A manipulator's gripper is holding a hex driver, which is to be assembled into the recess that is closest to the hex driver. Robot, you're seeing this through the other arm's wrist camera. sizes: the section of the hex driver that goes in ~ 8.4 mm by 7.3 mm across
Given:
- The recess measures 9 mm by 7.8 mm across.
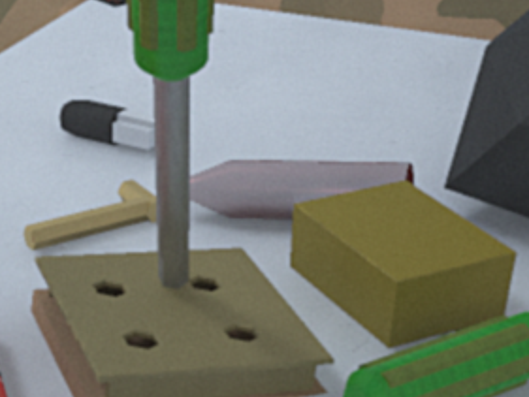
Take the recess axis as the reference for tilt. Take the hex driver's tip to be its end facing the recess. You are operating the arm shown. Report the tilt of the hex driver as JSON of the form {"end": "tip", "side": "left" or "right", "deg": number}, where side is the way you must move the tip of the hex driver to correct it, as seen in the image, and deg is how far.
{"end": "tip", "side": "left", "deg": 5}
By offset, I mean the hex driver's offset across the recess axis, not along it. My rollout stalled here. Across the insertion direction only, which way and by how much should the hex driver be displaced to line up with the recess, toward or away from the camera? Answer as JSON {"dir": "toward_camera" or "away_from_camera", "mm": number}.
{"dir": "away_from_camera", "mm": 3.2}
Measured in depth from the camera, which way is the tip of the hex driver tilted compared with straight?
Away from the camera
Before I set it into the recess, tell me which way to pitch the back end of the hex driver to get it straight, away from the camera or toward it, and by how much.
Away from the camera by 19°
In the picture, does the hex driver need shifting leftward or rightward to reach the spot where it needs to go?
It needs shifting rightward.
